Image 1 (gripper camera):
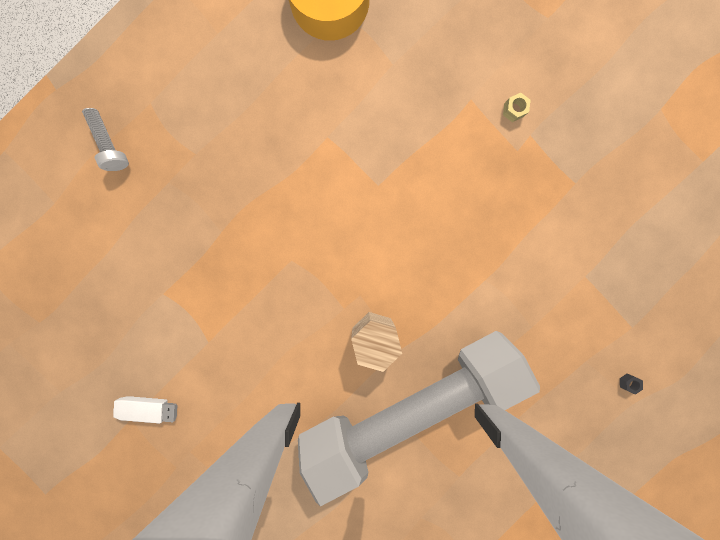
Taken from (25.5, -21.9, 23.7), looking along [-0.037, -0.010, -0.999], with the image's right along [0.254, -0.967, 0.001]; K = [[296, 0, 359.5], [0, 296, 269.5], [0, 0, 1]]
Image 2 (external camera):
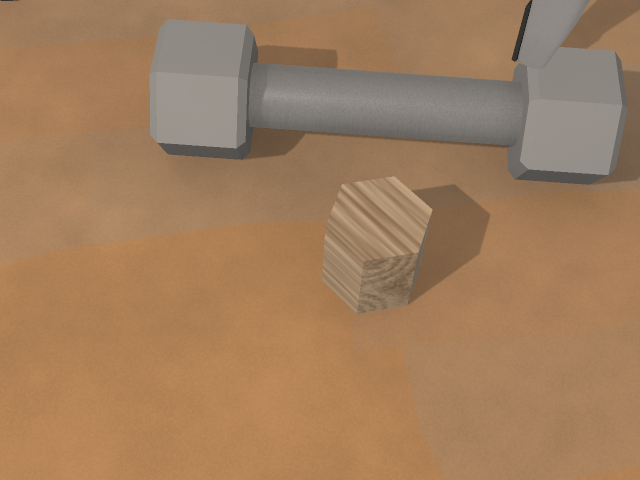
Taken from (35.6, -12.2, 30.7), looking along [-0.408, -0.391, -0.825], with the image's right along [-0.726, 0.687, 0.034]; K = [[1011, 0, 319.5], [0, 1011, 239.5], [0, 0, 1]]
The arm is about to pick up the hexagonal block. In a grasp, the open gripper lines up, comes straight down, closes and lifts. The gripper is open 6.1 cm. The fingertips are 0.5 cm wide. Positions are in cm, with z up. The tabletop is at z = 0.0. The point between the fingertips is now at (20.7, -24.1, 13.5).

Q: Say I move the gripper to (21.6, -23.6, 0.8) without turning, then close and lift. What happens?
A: A finger catches its edge, and pushes it aside.

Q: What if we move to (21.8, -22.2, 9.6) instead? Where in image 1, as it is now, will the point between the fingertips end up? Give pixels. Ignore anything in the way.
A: (346, 336)

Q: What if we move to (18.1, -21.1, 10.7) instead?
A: (301, 416)

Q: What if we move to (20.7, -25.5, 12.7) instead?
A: (421, 408)

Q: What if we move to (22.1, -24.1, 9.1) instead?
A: (386, 337)

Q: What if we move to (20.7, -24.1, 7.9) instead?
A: (377, 356)

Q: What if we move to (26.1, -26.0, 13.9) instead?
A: (487, 273)

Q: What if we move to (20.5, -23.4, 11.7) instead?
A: (364, 387)
